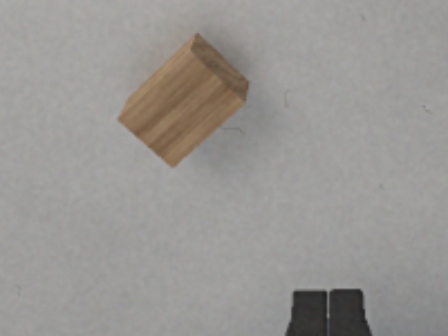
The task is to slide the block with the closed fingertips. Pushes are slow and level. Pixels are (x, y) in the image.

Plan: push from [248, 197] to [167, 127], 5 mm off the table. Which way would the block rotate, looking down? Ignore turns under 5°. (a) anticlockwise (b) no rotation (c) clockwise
c
